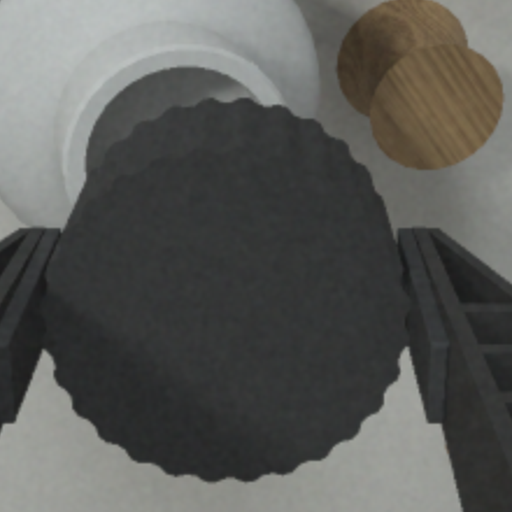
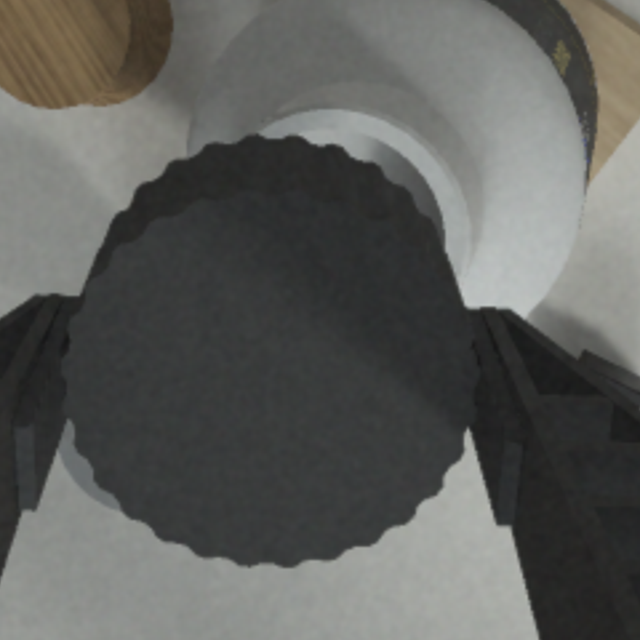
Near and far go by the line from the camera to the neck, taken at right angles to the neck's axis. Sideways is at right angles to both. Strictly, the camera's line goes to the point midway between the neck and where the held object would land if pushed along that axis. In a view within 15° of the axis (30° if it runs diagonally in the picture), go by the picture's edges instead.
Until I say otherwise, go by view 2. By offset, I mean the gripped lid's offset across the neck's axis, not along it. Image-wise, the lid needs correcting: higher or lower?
Lower
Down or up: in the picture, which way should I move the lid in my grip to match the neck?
down
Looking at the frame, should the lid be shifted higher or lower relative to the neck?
Lower
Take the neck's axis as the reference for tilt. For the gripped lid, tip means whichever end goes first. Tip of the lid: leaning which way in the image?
Left
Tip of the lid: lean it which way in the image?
Right
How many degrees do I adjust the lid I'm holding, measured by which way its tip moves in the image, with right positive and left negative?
14°
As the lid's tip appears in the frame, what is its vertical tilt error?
Tip tilted up
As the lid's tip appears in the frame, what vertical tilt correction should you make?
Tip tilted down
